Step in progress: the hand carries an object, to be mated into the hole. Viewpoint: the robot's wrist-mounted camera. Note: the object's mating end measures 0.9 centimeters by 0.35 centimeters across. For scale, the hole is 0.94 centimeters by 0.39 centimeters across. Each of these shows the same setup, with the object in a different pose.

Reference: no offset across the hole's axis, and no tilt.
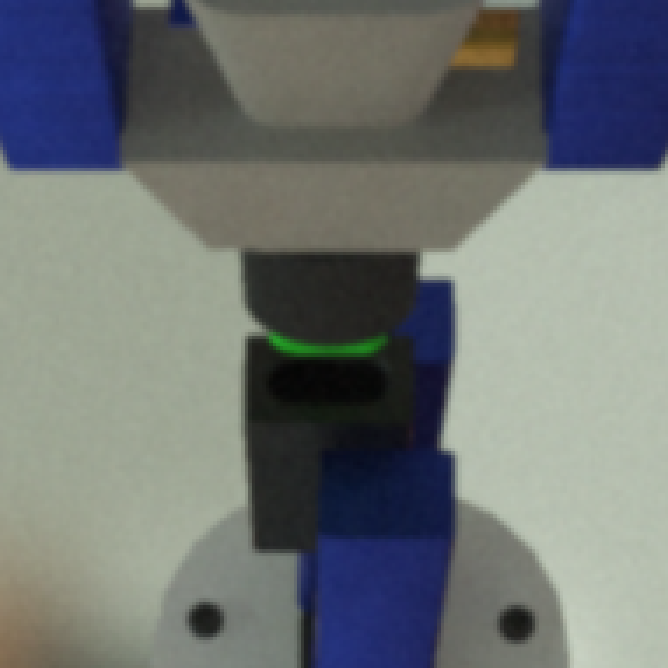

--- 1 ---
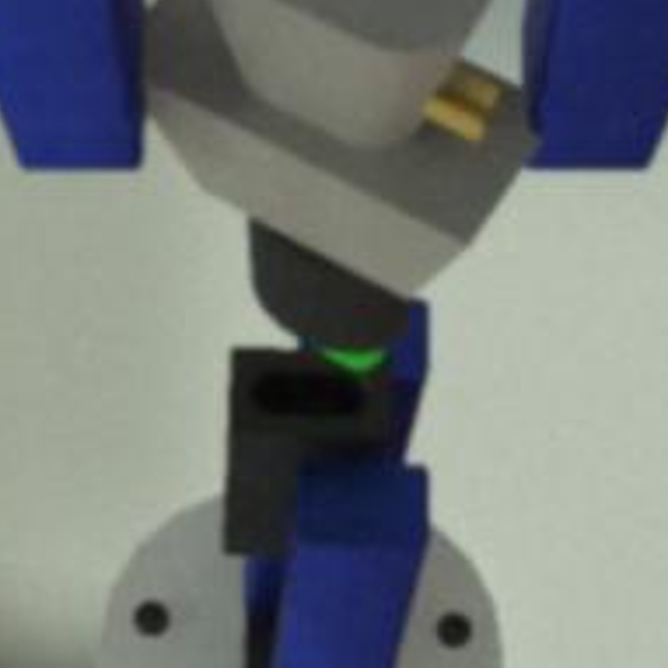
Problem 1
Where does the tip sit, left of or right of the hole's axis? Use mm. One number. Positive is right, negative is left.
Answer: 0.9
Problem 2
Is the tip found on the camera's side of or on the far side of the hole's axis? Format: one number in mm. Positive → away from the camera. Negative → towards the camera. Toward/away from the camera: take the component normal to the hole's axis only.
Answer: -1.5

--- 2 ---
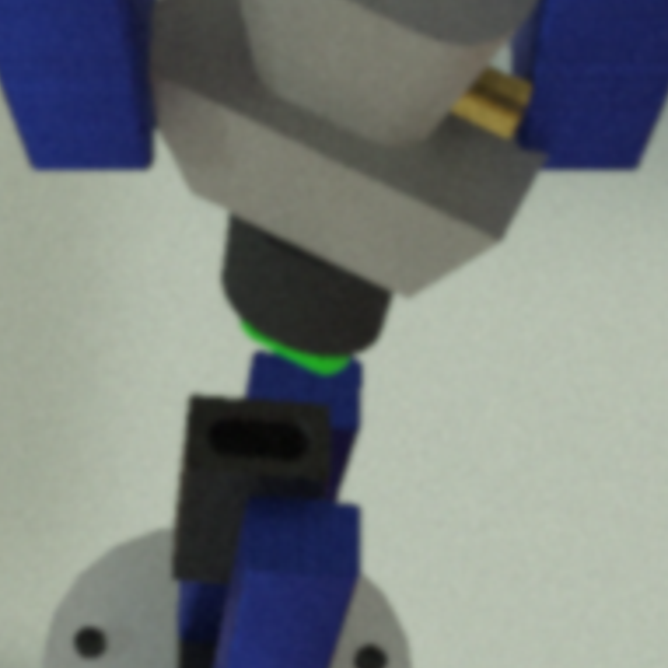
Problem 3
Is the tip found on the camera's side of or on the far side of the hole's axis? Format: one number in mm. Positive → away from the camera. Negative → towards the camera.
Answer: -8.3
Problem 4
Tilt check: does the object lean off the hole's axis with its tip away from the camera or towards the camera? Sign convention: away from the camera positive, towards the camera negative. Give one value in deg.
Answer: 0.0

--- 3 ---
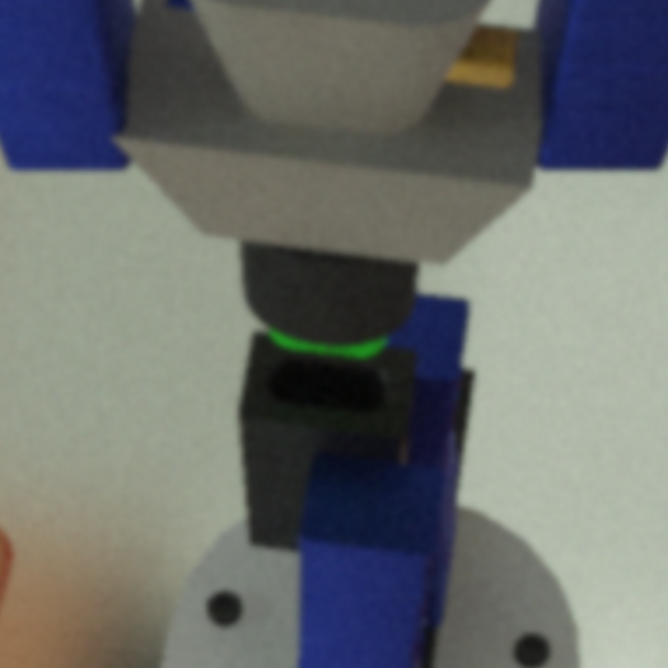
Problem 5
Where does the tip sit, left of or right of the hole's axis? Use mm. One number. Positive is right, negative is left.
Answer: -0.1
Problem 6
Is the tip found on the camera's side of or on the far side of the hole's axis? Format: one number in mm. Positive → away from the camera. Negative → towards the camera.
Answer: 0.0
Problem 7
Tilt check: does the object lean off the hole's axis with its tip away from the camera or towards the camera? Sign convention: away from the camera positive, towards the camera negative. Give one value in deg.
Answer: 0.2

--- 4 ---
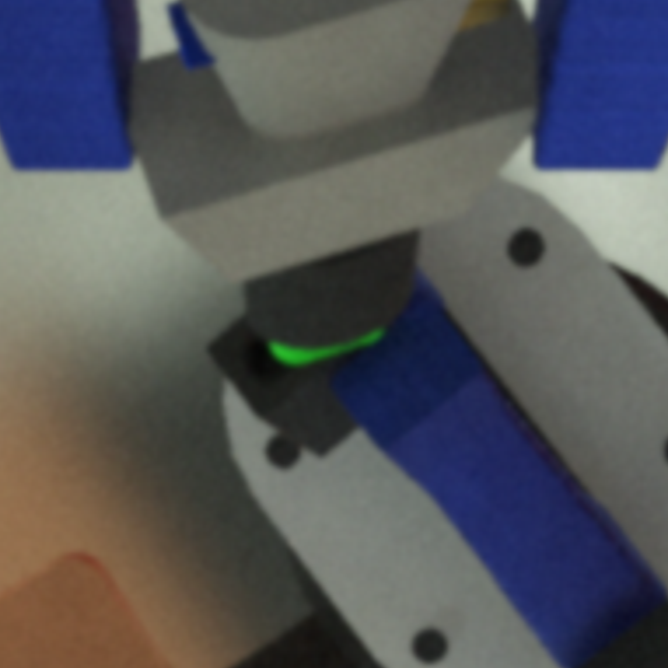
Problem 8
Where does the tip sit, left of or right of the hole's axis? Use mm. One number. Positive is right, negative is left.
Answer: 5.6
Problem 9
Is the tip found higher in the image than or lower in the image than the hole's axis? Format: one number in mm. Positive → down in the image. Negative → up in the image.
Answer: 2.9
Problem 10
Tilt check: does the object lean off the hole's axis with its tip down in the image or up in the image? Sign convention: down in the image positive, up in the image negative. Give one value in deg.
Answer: 19.8

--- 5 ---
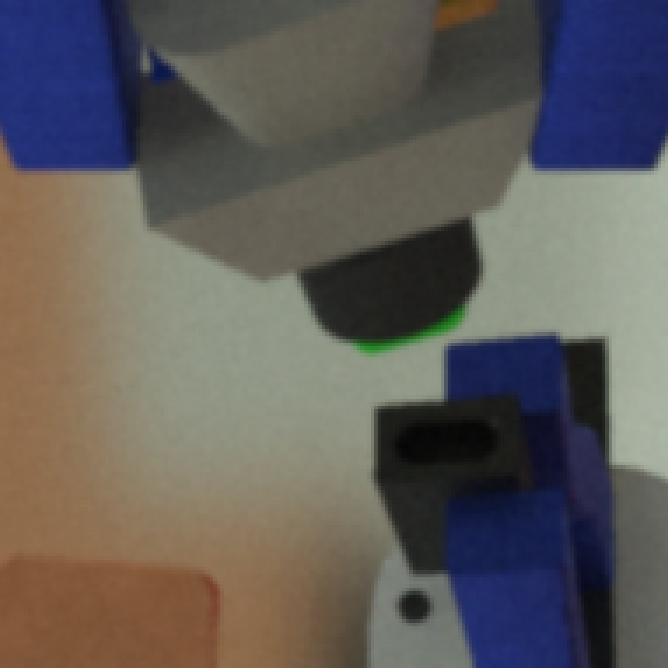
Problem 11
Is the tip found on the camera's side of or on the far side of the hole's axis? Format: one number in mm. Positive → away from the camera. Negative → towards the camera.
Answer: -4.3
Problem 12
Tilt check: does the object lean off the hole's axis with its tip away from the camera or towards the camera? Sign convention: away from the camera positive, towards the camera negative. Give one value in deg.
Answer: -2.6

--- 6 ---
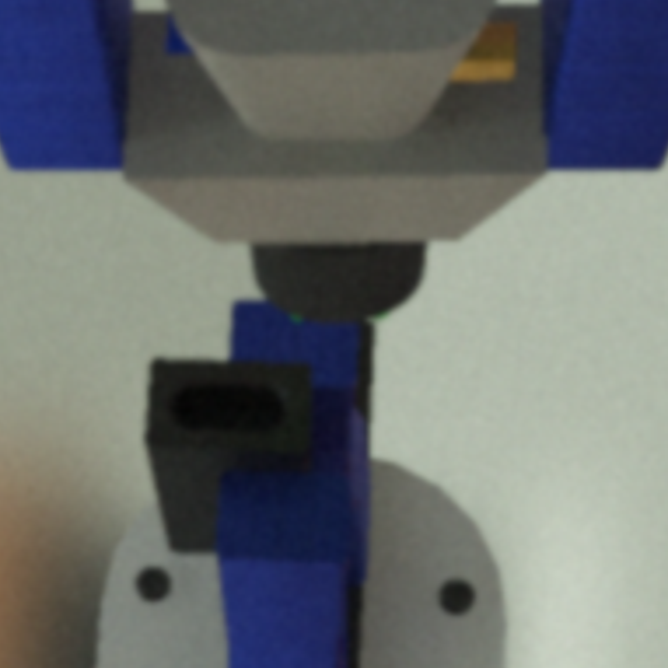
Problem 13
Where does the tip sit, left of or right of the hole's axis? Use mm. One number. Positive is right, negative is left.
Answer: 9.1
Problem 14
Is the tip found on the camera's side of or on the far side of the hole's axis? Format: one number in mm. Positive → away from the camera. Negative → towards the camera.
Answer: 2.8
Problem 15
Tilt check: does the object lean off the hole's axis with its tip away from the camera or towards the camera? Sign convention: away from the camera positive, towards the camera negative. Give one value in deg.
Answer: 3.1

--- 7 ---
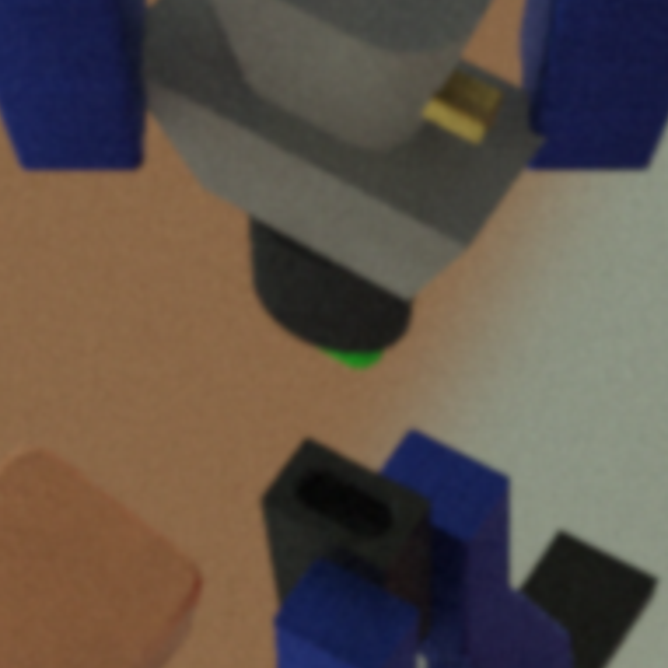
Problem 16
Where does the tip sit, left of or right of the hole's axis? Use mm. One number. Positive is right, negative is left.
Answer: 0.0
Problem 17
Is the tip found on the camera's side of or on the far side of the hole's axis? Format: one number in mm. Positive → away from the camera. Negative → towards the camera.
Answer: 0.1
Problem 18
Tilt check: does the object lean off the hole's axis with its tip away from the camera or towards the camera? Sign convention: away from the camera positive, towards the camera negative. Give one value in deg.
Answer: 5.7
